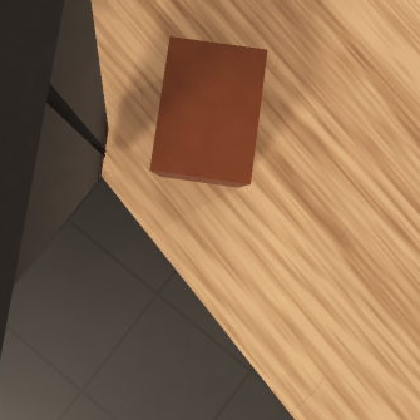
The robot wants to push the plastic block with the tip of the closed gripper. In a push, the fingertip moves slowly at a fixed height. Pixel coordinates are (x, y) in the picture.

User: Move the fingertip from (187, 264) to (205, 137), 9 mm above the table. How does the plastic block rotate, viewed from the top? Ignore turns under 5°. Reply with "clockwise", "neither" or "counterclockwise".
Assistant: neither
